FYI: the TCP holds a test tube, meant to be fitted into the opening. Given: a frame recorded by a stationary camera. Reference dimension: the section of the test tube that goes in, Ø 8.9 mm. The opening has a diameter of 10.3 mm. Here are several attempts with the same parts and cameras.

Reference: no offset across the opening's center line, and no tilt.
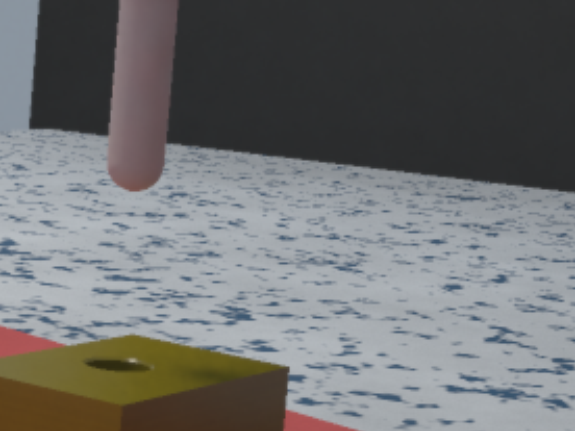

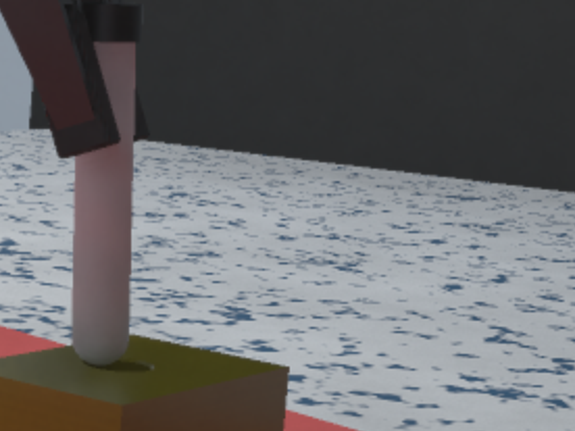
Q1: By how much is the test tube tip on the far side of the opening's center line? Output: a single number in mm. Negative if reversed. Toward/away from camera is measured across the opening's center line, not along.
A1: -2.4
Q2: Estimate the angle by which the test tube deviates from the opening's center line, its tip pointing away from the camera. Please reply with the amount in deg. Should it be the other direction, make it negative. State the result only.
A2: 1
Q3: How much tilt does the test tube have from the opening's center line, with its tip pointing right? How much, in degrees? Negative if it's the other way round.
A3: 4
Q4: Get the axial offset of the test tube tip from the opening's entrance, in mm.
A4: 0.2 mm

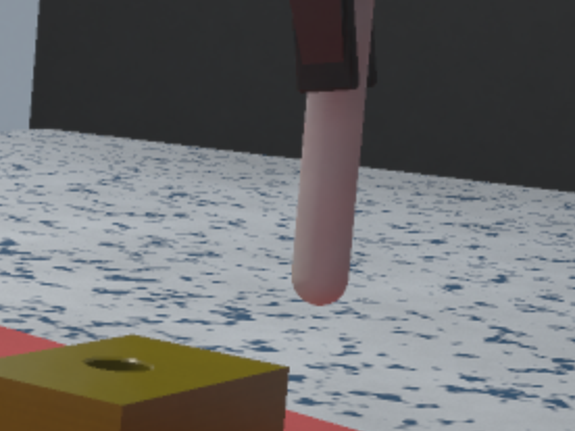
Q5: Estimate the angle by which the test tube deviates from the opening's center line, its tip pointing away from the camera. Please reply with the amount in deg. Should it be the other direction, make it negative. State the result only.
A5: 0
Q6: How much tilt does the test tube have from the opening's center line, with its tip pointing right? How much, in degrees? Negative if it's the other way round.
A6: 0
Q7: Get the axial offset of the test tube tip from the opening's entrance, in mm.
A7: 11.9 mm

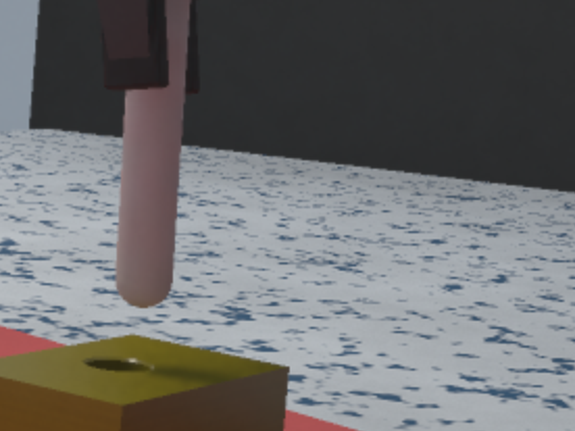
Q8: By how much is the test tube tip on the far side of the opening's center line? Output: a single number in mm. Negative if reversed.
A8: -1.2
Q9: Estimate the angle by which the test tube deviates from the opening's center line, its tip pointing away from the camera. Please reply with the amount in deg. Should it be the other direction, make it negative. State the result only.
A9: 4
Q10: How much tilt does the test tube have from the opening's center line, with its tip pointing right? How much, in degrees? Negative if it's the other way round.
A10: 1
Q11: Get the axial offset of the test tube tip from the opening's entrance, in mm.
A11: 9.5 mm
